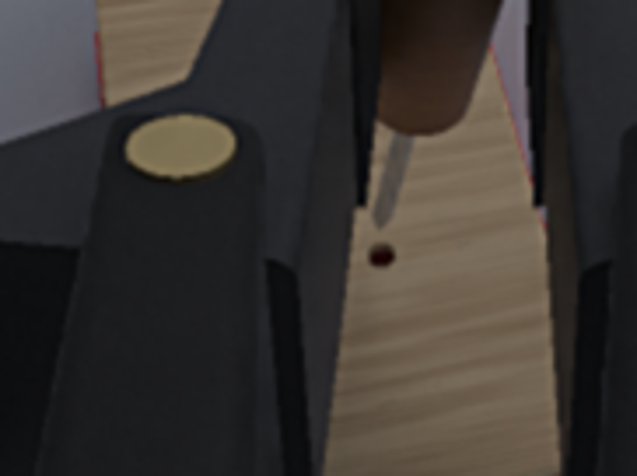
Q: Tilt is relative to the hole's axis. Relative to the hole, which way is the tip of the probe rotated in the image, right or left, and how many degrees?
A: Left, 9 degrees
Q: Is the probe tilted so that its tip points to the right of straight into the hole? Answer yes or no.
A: no
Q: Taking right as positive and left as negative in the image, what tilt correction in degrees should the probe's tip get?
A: 9°
